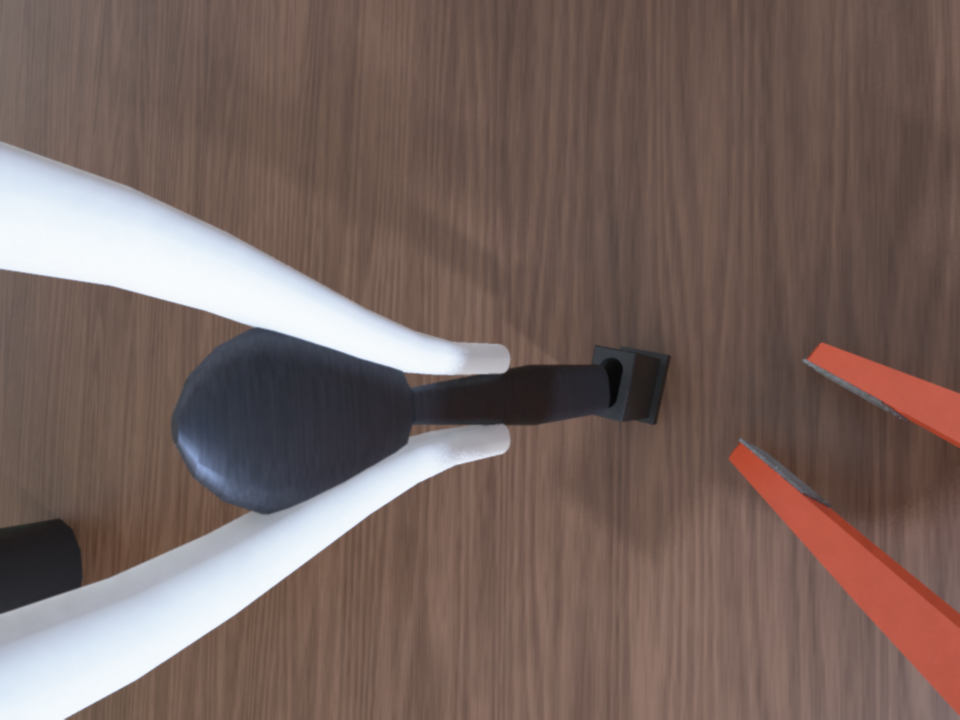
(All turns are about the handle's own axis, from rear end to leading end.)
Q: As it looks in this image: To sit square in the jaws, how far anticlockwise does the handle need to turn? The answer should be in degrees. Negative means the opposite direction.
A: -5
